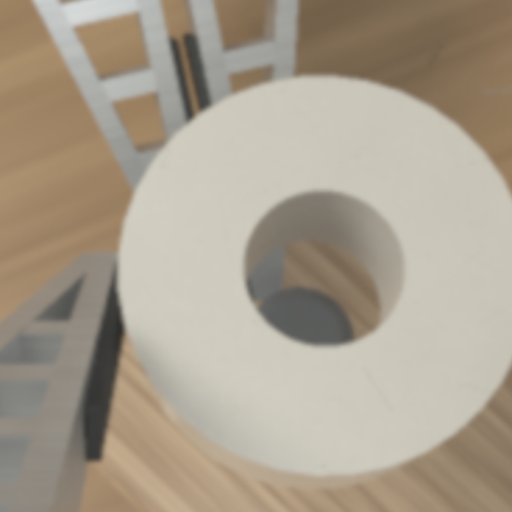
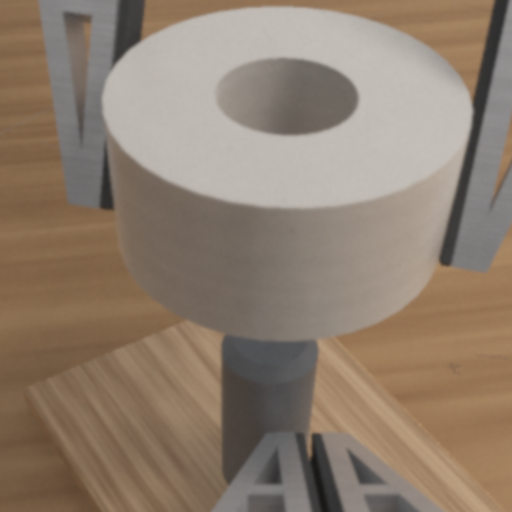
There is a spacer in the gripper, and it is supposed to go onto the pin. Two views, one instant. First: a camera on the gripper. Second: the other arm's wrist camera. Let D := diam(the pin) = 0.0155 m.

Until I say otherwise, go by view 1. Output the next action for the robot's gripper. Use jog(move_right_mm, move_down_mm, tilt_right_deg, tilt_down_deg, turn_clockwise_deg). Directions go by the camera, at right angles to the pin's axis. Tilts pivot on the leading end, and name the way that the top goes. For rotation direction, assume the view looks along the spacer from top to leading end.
jog(0.3, -0.5, 0, 0, 0)
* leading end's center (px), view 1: (310,308)
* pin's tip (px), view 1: (301,336)
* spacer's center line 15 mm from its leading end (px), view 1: (320,278)
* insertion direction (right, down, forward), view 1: [0.00, 0.24, 0.97]
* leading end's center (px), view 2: (278,229)
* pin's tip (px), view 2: (270,338)
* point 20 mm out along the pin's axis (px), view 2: (275,234)
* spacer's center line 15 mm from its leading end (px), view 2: (284,131)
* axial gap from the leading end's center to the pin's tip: 21 mm
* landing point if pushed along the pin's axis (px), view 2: (272,337)
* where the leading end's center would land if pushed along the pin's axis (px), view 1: (299,340)
